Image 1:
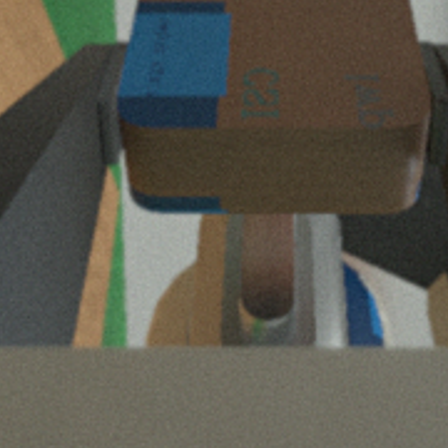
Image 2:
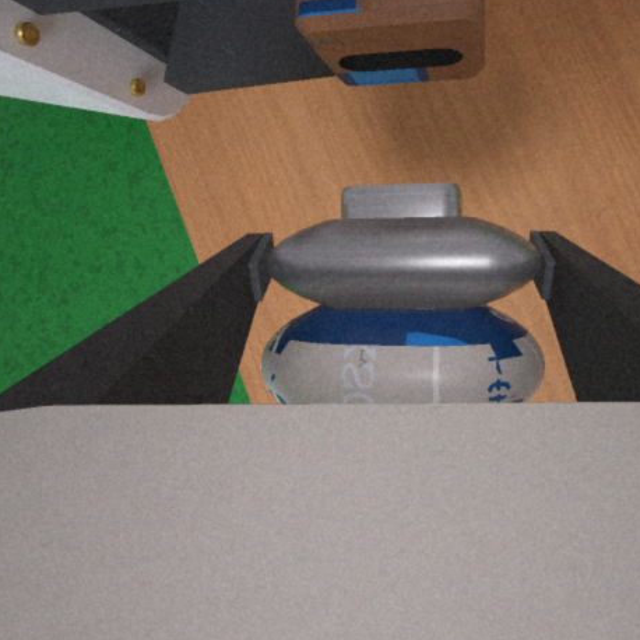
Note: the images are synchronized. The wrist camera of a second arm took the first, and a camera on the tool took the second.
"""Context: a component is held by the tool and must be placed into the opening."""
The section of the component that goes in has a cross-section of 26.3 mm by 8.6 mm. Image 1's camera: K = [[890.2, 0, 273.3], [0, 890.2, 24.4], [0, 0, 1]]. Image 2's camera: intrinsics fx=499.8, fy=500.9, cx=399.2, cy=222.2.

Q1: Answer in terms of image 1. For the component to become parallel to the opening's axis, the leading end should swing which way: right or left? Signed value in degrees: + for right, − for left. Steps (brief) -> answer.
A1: Leading end at [268, 250]
20 mm back along its center line: [268, 325]
If it were straight, that would be at [268, 325]
The difference has a component of 0.0 px right
At about 5.87 px/mm, that's 0.0 / 5.87 = 0.0 mm
Its tail end leans asin(0.0 / 20) = 0° that way
=> 0
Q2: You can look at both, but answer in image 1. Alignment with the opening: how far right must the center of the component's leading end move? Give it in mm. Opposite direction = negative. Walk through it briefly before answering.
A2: Leading end at [268, 250], opening at [263, 120]
Gap along the axis ≈ 28.2 mm
Pushed straight in, it lands at [267, 120]
Its miss has a component of 3.7 px right
Scale that way ≈ 7.29 px/mm
Offset = 3.7 / 7.29 = 0.5 mm
=> -0.5
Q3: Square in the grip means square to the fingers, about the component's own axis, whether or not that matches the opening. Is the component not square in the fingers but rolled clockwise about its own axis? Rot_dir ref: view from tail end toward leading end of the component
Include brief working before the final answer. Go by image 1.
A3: Across its leading end, its midline runs from [242, 250] to [294, 250]
Square in the fingers, that would run from [242, 254] to [294, 247]
So it's rolled about 9° counterclockwise
=> no
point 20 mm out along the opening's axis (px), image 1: [264, 216]
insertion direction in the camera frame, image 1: [0.00, -0.79, -0.61]
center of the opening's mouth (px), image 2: [399, 60]
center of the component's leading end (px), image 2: [400, 187]
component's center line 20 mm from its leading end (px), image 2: [401, 280]
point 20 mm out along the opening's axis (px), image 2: [400, 150]
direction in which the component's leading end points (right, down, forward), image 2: [-0.01, -1.00, 0.07]
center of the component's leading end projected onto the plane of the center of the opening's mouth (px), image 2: [399, 59]
